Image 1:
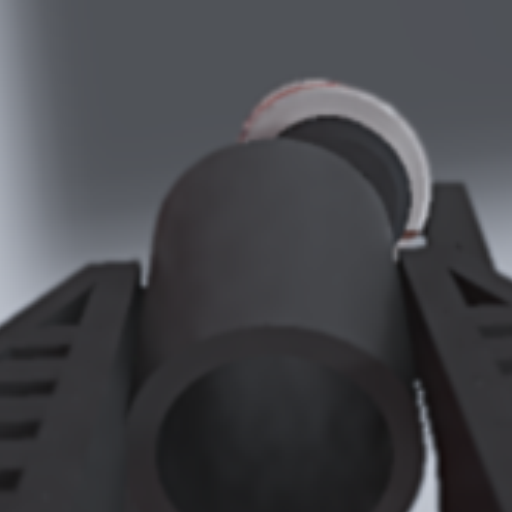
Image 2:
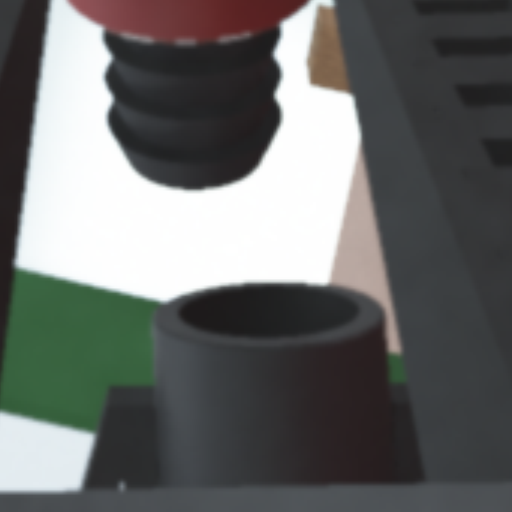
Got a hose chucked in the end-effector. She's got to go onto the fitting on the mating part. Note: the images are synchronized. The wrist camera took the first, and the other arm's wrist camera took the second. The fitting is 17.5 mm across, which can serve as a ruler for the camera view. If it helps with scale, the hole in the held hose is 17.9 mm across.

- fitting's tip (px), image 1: (333, 201)
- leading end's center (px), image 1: (271, 246)
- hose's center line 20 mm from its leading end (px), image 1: (273, 360)
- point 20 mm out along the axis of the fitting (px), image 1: (342, 221)
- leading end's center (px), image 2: (268, 310)
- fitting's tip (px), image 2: (195, 152)
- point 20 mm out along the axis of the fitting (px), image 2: (200, 330)
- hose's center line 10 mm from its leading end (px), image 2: (273, 417)
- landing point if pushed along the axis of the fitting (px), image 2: (265, 164)
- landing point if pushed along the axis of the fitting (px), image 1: (272, 227)
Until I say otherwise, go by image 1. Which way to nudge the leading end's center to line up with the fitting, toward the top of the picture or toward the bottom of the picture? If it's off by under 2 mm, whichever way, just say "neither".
up
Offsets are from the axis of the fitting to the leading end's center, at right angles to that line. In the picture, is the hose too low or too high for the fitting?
It's too low in the picture.
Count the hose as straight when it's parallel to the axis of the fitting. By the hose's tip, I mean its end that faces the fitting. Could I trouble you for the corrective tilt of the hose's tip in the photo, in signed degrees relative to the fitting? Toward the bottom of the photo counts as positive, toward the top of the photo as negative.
+21.2°
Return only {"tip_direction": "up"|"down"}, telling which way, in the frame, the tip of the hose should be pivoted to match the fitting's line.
{"tip_direction": "down"}
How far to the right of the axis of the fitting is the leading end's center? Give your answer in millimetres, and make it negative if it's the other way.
-6.6
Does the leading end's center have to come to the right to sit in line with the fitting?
yes
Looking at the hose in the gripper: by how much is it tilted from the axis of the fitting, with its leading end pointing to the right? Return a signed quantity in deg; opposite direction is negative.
-0.5
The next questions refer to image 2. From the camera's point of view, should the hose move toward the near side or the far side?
Toward the far side.
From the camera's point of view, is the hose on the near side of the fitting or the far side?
The near side.
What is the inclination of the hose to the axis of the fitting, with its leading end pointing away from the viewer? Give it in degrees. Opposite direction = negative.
21.2
